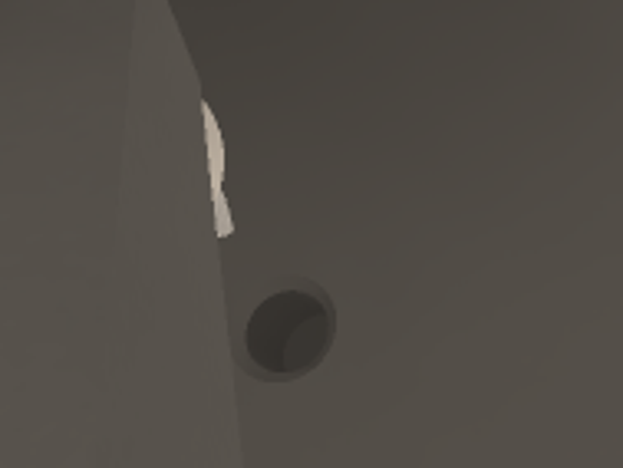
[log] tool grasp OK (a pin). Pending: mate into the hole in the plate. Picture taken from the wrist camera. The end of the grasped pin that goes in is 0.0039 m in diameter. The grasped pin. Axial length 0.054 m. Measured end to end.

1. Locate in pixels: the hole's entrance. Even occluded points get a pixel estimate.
[282, 328]

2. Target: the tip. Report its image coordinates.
[228, 229]

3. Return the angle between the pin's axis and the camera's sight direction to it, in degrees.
23 degrees

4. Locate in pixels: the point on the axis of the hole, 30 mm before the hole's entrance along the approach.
[42, 183]

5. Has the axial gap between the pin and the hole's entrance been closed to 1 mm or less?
no

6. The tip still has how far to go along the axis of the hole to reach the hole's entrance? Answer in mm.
9.0 mm

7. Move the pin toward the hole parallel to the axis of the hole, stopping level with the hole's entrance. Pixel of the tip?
[289, 270]

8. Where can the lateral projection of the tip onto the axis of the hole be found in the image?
[220, 291]

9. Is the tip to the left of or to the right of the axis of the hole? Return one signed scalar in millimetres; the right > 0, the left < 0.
0.0

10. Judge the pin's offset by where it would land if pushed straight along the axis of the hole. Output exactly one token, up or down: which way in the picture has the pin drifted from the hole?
up

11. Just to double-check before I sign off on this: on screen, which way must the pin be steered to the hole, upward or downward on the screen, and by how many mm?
Downward, 3.7 mm

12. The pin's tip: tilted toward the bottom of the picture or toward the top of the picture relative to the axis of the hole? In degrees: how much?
up, 5 degrees

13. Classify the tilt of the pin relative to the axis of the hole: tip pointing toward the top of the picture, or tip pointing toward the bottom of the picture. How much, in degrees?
up, 5 degrees
